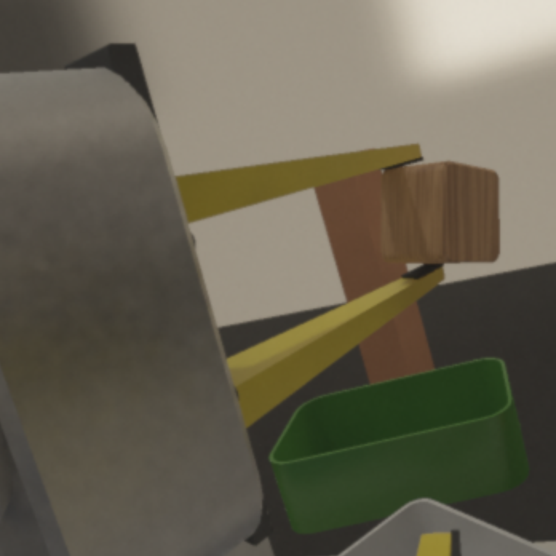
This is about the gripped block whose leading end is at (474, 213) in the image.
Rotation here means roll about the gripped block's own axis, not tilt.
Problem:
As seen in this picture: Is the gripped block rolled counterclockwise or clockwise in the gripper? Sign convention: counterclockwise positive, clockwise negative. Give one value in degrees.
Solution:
-17
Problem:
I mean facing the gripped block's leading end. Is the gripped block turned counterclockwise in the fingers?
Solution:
No
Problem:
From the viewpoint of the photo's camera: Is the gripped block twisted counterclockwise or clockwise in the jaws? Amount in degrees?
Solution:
17° clockwise
